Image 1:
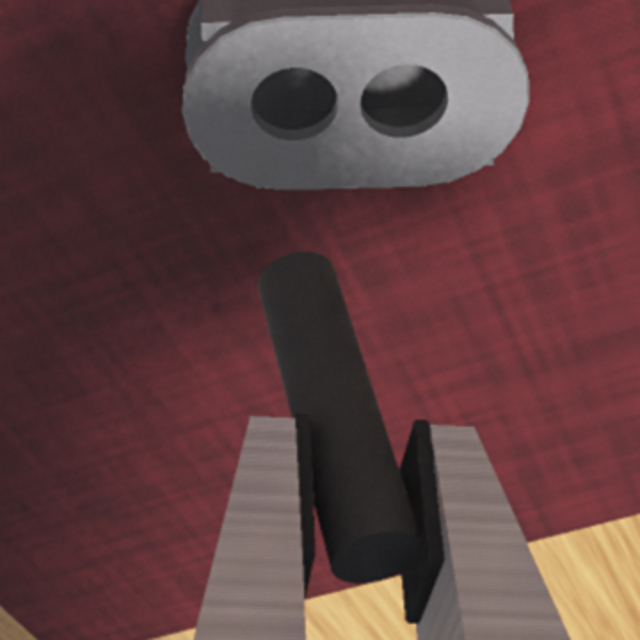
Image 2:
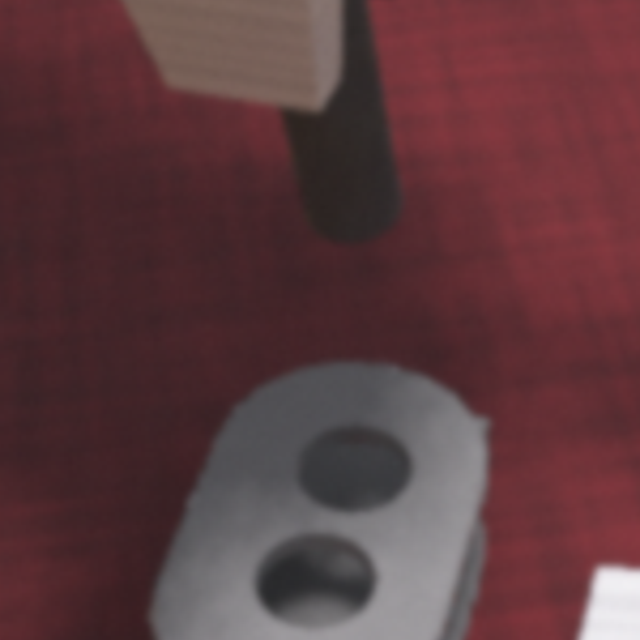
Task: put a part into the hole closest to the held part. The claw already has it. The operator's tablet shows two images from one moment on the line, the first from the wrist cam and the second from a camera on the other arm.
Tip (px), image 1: (296, 279)
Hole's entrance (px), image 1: (294, 105)
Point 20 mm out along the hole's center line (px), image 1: (299, 190)
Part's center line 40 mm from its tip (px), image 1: (375, 553)
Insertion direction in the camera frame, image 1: [0.00, -0.70, 0.72]
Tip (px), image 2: (353, 204)
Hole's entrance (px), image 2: (354, 468)
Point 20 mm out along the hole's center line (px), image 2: (350, 342)
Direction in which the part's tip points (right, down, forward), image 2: [0.05, 0.57, 0.82]
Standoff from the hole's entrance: 38.5 mm
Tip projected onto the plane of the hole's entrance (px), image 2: (360, 462)
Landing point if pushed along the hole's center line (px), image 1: (288, 102)
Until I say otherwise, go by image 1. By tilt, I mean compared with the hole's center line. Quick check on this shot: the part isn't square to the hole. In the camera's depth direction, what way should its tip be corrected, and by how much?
Away from the camera, 4°
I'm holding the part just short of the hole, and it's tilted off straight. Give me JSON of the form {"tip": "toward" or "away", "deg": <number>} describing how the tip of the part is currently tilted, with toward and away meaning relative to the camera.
{"tip": "toward", "deg": 4}
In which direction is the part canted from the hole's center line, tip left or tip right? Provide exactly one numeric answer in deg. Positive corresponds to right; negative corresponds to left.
-10
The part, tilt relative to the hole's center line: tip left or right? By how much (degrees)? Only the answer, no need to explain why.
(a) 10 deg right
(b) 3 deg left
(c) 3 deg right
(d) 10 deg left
d
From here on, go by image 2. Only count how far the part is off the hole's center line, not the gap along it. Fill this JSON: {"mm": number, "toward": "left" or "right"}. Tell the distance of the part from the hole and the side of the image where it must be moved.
{"mm": 0.7, "toward": "left"}
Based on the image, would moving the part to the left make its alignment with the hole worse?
No
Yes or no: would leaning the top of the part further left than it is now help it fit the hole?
no
